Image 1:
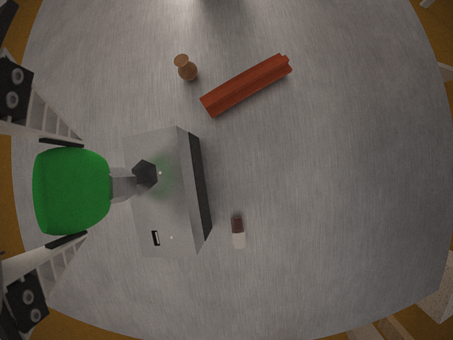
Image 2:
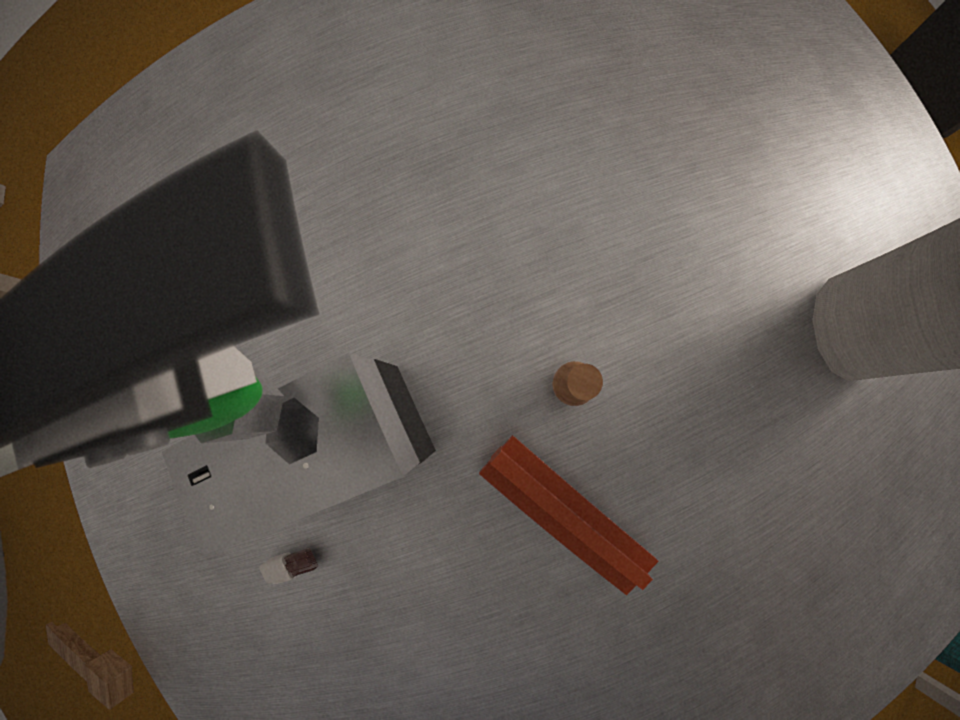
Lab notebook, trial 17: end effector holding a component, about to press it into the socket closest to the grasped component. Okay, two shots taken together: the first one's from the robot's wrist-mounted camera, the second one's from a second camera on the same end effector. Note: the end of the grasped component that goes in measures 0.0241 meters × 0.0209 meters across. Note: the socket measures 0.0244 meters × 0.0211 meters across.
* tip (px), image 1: (125, 184)
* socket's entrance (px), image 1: (144, 175)
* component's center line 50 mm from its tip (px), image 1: (74, 190)
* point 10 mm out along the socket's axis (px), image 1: (137, 176)
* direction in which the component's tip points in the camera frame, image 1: [0.12, 0.00, 0.99]
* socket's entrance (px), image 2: (291, 431)
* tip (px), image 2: (256, 405)
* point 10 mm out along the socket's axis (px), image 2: (278, 433)
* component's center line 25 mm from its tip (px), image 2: (215, 403)
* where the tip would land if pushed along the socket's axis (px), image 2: (269, 405)
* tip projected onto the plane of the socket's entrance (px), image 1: (131, 183)
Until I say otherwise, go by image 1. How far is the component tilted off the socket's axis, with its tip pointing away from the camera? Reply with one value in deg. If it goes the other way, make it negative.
-1
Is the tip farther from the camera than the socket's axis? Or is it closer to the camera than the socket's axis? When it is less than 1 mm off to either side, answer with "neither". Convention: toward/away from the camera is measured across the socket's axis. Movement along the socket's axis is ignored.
farther
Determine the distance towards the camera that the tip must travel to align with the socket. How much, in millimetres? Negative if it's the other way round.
12
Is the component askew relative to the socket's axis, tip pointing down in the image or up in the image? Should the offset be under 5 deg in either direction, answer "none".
none
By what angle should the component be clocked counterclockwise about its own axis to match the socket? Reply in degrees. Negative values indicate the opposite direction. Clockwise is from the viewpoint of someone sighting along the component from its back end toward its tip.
8
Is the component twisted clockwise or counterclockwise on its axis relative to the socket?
clockwise
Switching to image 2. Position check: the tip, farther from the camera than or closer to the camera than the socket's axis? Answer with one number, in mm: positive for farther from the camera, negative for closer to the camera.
8
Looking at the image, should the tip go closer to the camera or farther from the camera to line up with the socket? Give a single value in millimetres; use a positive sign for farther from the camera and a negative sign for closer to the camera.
-8
